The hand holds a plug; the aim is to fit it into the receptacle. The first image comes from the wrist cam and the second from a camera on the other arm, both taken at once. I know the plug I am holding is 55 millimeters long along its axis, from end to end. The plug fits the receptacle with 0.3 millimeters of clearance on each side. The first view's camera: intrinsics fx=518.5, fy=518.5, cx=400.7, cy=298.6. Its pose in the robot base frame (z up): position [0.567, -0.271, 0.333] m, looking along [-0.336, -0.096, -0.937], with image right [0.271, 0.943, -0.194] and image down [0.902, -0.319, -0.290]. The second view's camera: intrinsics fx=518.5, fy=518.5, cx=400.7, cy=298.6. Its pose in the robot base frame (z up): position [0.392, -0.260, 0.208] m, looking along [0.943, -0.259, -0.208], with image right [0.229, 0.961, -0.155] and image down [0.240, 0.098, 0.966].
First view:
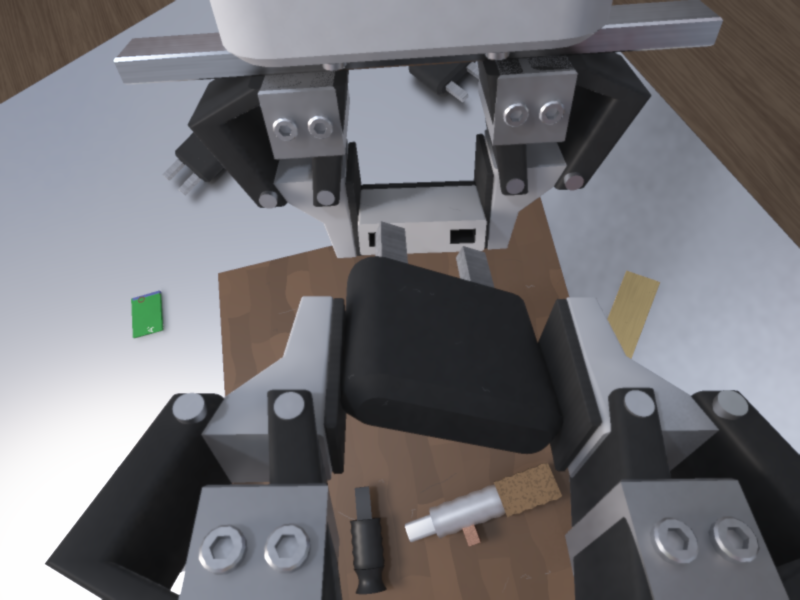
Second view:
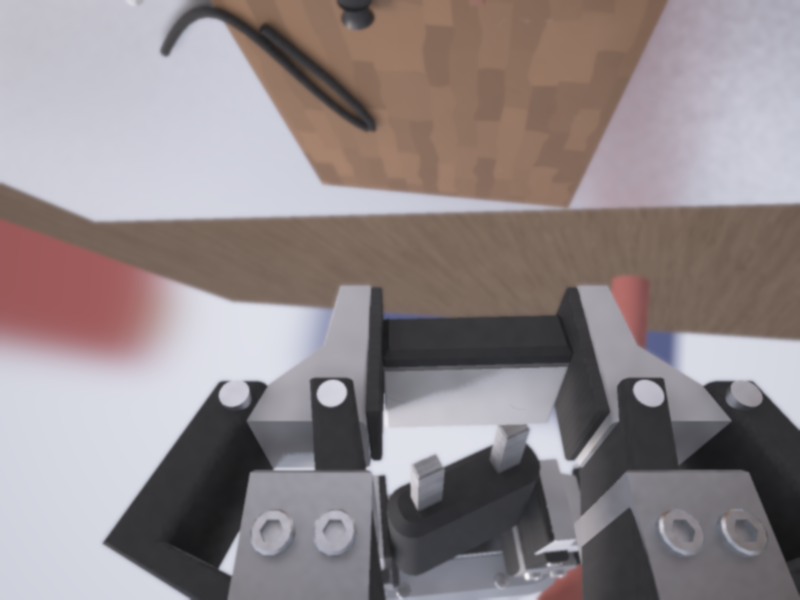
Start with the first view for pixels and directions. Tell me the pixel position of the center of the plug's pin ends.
(431,242)
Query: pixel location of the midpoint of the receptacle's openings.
(422,237)
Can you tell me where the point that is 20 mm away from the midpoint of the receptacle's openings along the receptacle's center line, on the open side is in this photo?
(426,283)
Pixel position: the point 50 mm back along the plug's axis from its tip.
(454,404)
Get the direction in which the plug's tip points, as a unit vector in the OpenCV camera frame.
[-0.04, -0.67, 0.75]
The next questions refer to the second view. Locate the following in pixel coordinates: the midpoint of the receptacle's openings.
(464,405)
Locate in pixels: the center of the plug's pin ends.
(471,445)
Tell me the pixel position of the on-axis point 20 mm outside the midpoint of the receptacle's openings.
(458,451)
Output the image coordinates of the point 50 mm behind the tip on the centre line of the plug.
(458,525)
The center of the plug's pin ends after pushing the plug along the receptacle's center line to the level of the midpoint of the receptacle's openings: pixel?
(475,423)
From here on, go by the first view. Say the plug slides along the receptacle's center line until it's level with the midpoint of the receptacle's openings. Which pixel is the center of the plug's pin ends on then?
(428,223)
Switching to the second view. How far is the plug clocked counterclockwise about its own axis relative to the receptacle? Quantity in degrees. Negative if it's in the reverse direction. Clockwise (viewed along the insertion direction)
-23
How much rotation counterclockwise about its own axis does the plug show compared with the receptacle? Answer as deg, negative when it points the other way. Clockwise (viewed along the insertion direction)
-23
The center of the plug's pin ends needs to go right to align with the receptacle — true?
No
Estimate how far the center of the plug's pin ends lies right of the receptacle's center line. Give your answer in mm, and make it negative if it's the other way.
2.9
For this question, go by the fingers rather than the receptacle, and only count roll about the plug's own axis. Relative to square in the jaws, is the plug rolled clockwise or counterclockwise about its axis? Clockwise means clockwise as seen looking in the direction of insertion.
Clockwise
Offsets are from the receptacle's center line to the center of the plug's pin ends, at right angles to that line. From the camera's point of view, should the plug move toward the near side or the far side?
Toward the far side.
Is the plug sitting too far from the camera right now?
No
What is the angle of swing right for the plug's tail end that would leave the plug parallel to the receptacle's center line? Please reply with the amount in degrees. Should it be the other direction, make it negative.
-1
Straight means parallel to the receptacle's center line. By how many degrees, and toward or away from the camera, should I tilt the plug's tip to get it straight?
2 degrees, away from the camera.
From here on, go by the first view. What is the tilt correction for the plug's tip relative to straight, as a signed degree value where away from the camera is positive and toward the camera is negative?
+2°
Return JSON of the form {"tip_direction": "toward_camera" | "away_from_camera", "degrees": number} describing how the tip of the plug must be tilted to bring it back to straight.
{"tip_direction": "away_from_camera", "degrees": 2}
